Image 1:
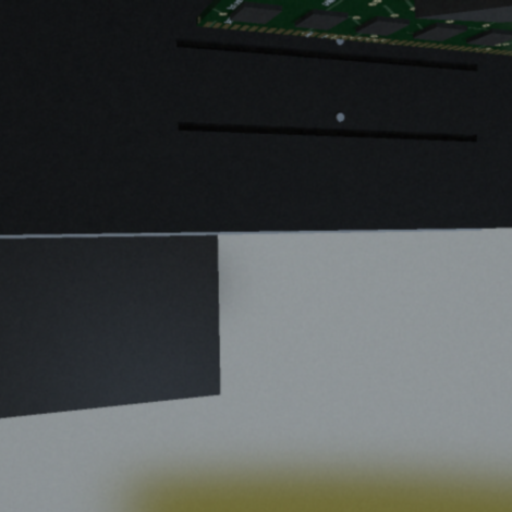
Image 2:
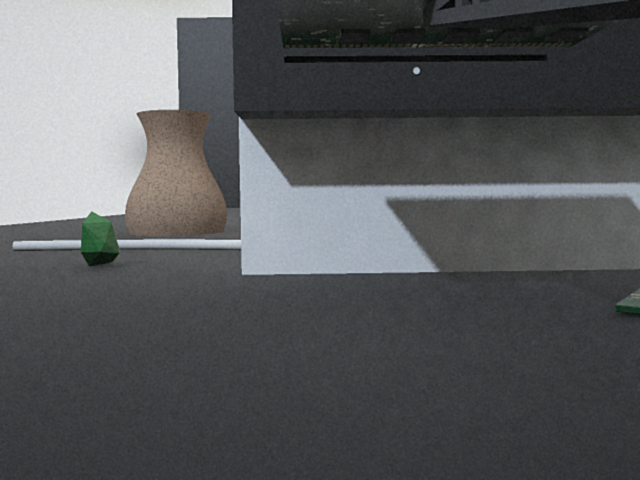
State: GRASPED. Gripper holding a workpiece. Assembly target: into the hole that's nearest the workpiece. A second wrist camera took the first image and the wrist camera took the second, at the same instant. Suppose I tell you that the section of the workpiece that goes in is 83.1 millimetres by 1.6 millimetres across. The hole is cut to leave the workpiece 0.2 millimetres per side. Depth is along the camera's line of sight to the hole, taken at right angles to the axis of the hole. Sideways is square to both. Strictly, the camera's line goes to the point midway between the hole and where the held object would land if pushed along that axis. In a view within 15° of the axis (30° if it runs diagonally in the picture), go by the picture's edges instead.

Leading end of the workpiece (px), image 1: (372, 39)
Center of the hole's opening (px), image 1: (339, 56)
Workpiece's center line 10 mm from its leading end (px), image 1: (394, 28)
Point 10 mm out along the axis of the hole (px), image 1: (357, 46)
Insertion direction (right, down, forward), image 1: [-0.37, -0.05, 0.93]
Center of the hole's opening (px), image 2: (416, 58)
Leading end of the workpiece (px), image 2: (428, 44)
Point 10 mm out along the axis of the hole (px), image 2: (422, 51)
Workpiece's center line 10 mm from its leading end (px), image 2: (435, 35)
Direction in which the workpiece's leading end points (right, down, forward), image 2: [-0.02, -0.06, 1.00]
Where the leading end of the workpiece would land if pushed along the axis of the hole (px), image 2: (417, 58)
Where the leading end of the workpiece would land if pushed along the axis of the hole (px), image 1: (338, 56)
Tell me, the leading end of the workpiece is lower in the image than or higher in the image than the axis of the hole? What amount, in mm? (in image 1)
0.1 mm higher
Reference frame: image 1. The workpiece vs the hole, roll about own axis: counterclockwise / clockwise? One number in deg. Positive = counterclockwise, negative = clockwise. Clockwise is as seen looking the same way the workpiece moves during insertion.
0
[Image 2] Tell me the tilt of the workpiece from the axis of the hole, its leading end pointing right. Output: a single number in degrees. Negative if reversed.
0
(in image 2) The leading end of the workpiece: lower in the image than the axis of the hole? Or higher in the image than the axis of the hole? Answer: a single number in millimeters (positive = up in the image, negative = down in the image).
0.0
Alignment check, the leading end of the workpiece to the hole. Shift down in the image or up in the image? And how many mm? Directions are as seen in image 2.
0.0 mm
